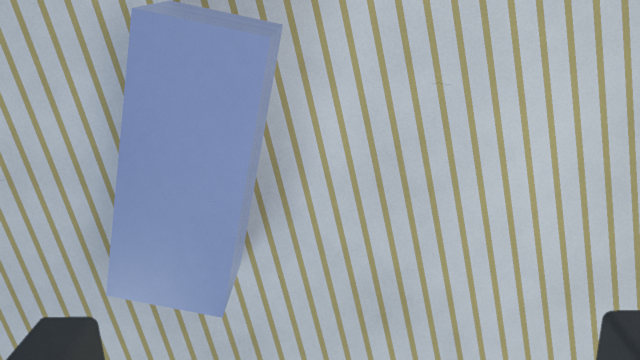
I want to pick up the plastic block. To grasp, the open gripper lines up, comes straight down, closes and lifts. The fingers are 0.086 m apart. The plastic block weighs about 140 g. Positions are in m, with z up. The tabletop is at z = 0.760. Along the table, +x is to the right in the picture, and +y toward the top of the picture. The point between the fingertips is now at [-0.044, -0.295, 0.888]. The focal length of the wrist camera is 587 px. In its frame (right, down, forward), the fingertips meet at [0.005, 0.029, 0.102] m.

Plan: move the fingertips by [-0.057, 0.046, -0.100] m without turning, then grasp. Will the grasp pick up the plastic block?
Yes

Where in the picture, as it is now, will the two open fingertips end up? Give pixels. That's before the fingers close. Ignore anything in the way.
[25, 27] and [298, 18]

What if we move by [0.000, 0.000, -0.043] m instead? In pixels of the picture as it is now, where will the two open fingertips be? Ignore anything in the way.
[169, 241] and [523, 235]
